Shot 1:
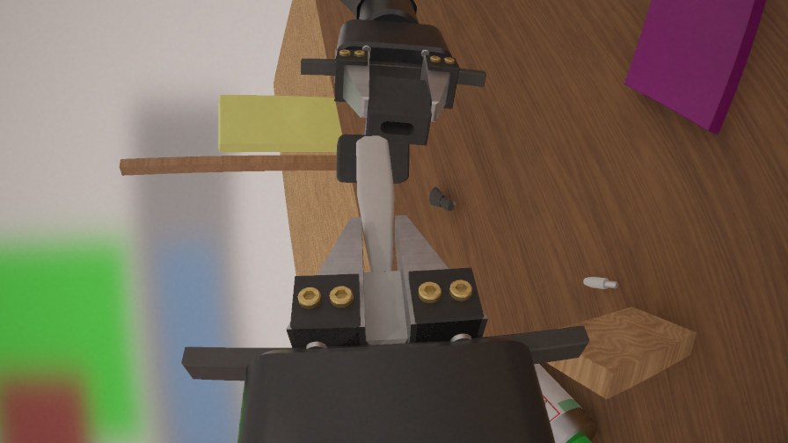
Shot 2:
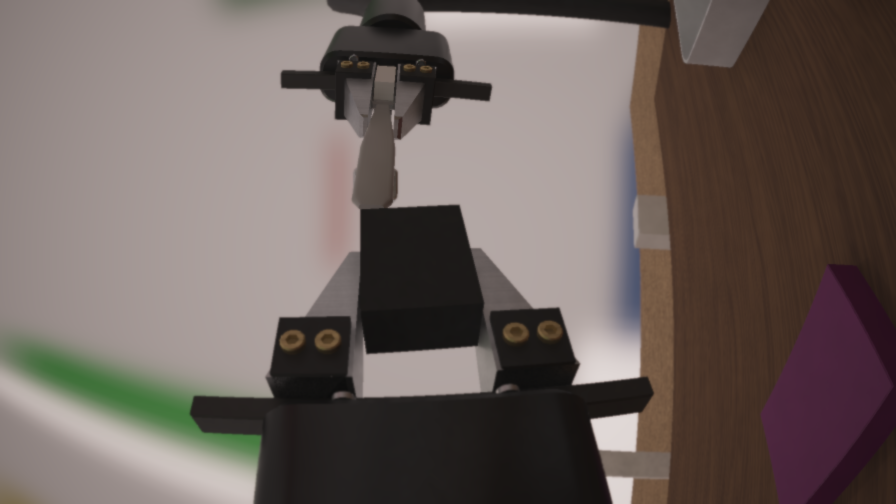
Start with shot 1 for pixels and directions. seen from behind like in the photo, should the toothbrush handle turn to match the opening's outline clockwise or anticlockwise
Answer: clockwise

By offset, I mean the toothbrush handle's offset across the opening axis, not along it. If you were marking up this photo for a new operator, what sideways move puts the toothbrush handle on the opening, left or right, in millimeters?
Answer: Right, 11.4 mm

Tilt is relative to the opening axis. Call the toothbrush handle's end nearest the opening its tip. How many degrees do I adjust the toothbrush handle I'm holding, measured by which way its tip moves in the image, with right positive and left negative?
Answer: 4°

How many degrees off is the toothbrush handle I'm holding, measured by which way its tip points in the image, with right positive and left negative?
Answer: -4°

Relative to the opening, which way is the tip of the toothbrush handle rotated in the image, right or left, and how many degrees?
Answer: Left, 4 degrees

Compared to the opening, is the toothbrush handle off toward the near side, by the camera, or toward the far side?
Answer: Toward the near side, 0.8 mm.

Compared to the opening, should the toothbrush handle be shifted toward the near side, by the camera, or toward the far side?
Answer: Toward the far side, 0.8 mm.

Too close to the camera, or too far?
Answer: Too close.
